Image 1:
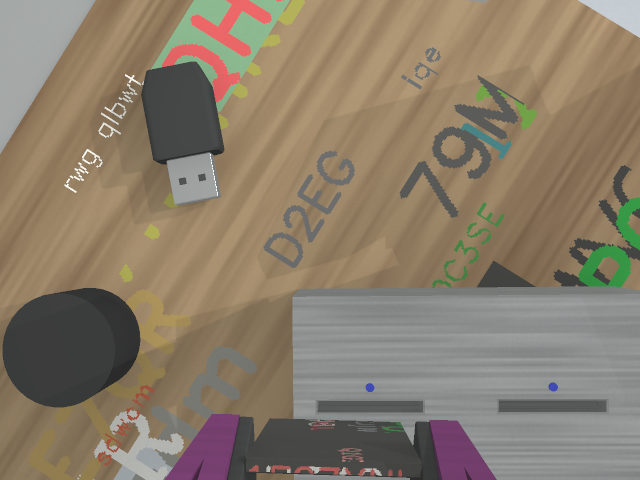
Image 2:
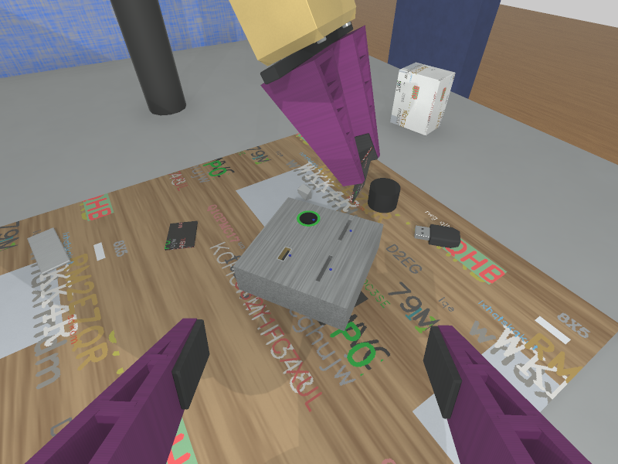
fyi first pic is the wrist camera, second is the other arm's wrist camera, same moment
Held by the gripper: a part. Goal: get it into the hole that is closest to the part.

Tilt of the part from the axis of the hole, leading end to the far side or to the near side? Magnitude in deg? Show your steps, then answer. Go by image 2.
Leading end at [357, 193]
30 mm back along its center line: [366, 157]
If it were straight, that would be at [362, 156]
The difference has a component of 0.6 px to the near side
At about 0.81 px/mm, that's 0.6 / 0.81 = 0.7 mm
Its rear end leans asin(0.7 / 30) = 1° that way, so its leading end points to the far side
=> far side, 1°

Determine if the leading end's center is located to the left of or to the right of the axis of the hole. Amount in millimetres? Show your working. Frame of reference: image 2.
Leading end at [357, 193], hole at [345, 229]
Gap along the axis ≈ 31.1 mm
Pushed straight in, it lands at [353, 224]
Its miss has a component of 8.1 px right
Scale that way ≈ 1.29 px/mm
Offset = 8.1 / 1.29 = 6.3 mm
=> right, 6.3 mm

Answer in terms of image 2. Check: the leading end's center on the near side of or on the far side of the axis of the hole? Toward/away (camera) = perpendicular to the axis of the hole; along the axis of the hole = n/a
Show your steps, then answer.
Image 2: leading end at [357, 193], hole at [345, 229]
Image 1: leading end at [334, 425], hole at [370, 407]
Let g be the gap along the axis, d the offset away from image 2's camera, and s the offset to the right in image 2
s ≈ 6.3 mm
In image 2 it looks 27.0 mm out along the axis: 0.73 g + 0.69 d - 0.01 s = 27.0
In image 1 it looks -7.0 mm across the axis (right is positive): -1.0 d - 0.09 s = -7.0
Solving: g = 31.0 mm, d = 6.4 mm
=> far side

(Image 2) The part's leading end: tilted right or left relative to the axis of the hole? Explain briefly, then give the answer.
Leading end at [357, 193]
30 mm back along its center line: [366, 157]
If it were straight, that would be at [362, 156]
The difference has a component of 4.4 px right
At about 1.53 px/mm, that's 4.4 / 1.53 = 2.9 mm
Its rear end leans asin(2.9 / 30) = 6° that way, so its leading end points left
=> left
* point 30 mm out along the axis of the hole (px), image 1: [377, 447]
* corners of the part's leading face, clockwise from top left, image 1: [270, 418], [400, 421], [400, 433], [269, 429]
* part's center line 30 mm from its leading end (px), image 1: [333, 464]
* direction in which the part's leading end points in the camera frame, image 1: [0.03, 0.11, 0.99]
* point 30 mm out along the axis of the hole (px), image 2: [348, 198]
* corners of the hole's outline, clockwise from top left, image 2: [348, 219], [352, 220], [341, 240], [338, 239]
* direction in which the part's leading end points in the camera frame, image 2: [-0.08, 0.68, 0.72]
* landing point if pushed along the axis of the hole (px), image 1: [335, 388]

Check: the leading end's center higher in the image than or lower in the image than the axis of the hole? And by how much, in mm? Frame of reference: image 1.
higher, 4.3 mm
